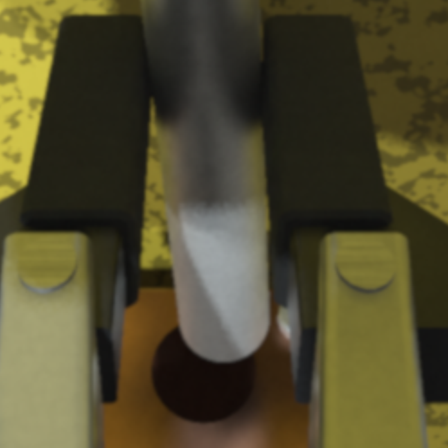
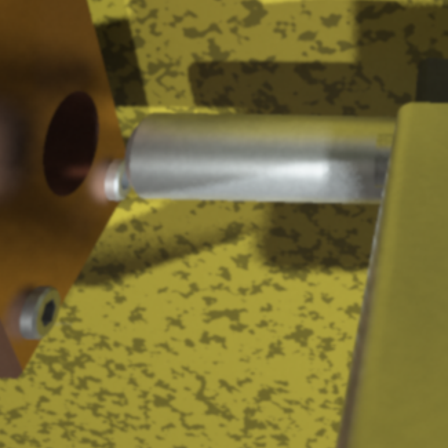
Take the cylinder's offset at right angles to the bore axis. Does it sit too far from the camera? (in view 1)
Yes.
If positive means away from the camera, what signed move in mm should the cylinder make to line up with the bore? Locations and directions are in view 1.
-1 mm
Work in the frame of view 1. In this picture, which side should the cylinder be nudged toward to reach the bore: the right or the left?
It should be nudged toward the left.
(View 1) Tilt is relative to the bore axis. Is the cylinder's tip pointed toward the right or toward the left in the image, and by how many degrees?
Toward the right, 3°
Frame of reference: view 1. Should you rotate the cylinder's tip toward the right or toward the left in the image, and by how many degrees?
Toward the left, 3°
